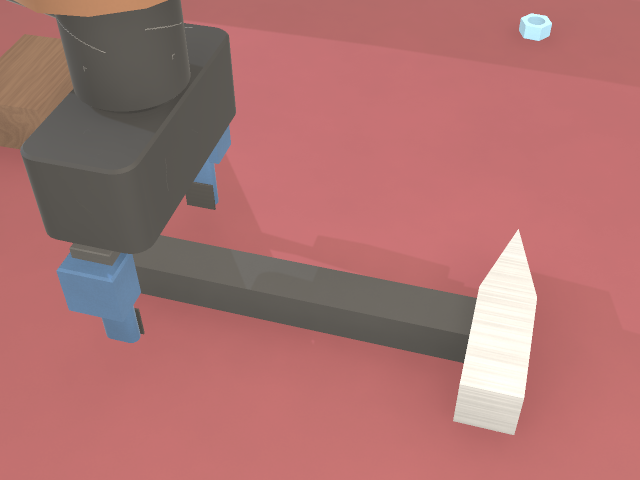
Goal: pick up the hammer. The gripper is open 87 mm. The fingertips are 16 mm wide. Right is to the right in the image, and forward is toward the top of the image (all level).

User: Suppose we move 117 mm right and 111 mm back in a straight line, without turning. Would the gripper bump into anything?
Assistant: Yes.
